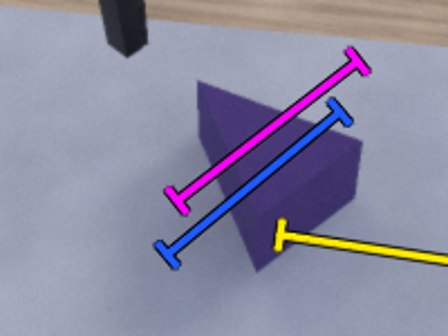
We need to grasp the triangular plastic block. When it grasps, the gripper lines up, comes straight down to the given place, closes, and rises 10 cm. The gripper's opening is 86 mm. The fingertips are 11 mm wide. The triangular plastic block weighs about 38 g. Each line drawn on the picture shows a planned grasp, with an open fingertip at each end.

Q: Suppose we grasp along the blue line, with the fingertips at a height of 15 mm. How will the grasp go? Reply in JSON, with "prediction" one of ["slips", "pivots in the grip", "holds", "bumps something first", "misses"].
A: {"prediction": "holds"}
